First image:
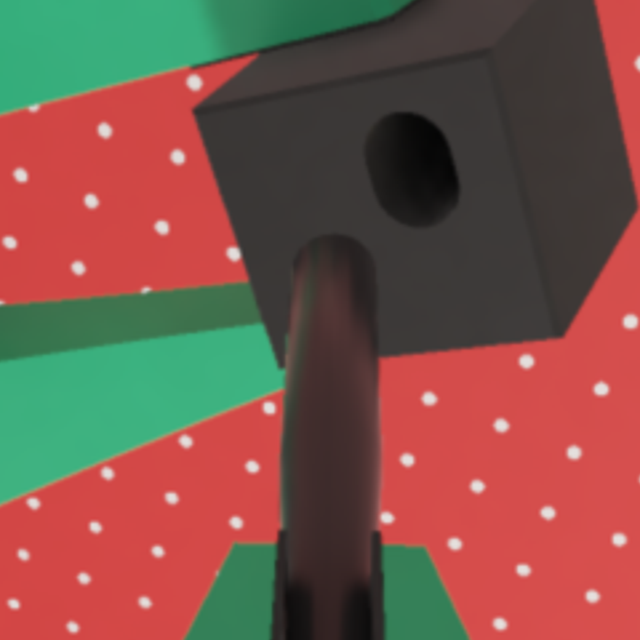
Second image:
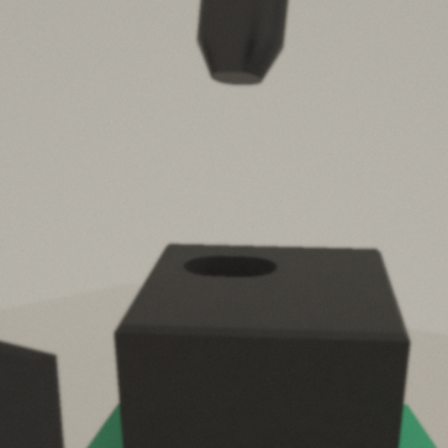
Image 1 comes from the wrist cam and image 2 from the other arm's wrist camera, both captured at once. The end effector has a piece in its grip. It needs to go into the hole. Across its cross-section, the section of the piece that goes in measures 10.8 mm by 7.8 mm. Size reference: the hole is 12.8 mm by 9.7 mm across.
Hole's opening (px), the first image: (411, 170)
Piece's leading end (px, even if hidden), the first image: (333, 270)
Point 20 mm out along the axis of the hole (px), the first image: (342, 249)
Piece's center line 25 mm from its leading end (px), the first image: (331, 399)
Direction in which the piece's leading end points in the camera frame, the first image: [0.04, -0.56, 0.83]
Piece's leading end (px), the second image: (236, 78)
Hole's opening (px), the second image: (230, 266)
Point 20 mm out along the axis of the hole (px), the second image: (229, 106)
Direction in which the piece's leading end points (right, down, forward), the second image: [-0.11, 0.99, 0.12]
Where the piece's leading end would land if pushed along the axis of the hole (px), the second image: (236, 266)
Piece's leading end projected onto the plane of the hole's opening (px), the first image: (414, 178)
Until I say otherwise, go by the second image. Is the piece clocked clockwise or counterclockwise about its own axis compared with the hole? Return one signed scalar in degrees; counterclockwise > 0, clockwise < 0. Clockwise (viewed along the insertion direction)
-18.8
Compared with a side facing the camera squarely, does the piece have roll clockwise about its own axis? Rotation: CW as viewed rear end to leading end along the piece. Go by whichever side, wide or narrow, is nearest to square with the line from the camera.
Yes
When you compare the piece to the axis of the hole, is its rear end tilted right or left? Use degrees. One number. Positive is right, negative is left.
6.2
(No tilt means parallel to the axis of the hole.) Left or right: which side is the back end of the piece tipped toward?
Right
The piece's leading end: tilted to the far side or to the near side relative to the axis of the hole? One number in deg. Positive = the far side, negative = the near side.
-20.2
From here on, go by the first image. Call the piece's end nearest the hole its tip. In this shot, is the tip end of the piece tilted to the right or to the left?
It's tilted to the left.
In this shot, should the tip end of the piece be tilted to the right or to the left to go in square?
It should be tilted to the right.
